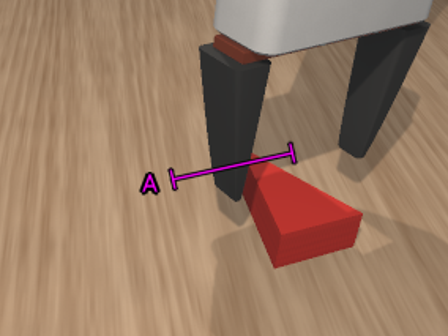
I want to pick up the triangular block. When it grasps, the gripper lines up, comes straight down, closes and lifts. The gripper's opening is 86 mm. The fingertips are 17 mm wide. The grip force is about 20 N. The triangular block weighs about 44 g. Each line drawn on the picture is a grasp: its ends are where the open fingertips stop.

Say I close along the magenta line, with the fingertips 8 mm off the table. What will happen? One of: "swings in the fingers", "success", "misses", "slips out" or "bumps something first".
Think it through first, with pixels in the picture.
Open fingertips: [172, 179] and [292, 153]
Way in: clear.
The fingers overlap it by 15 mm from their tips.
Width at the pads: 4 mm
Once gripped, the pads press on it about 20° from head-on.
Weight: about 44 g
Center of mass: [289, 212], 52 mm horizontally from the middle of where it's gripped
The pads can hold that.
Answer: success
